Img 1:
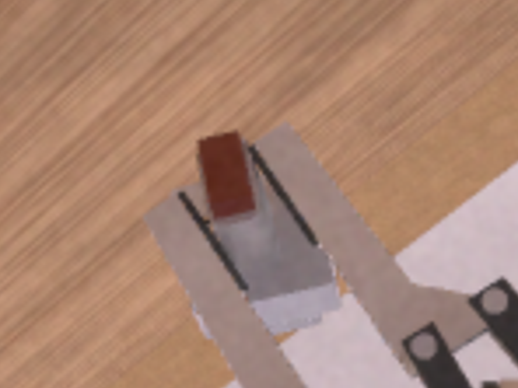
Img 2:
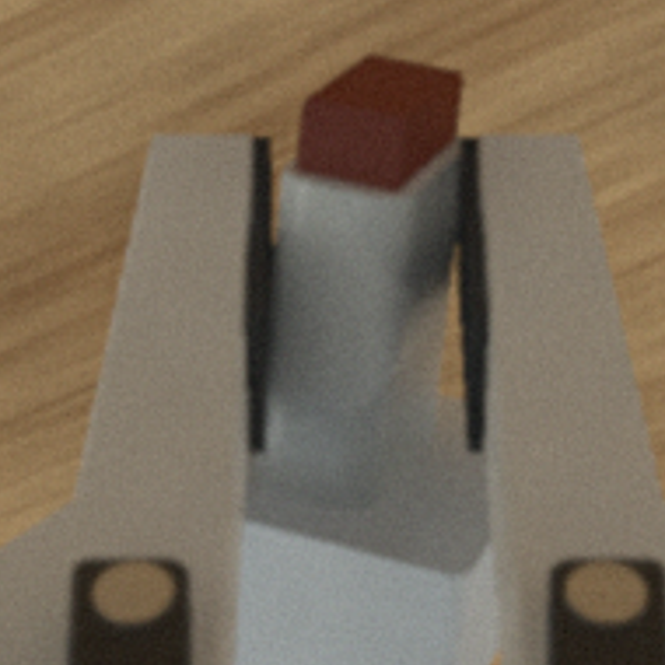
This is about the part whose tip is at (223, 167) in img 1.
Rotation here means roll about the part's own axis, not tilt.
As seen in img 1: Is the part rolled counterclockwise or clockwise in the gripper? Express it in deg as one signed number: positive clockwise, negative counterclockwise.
19

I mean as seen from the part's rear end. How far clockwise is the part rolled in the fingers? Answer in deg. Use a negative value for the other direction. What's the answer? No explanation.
-19

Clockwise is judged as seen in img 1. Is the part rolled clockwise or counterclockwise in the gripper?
Clockwise

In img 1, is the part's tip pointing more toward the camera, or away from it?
Toward
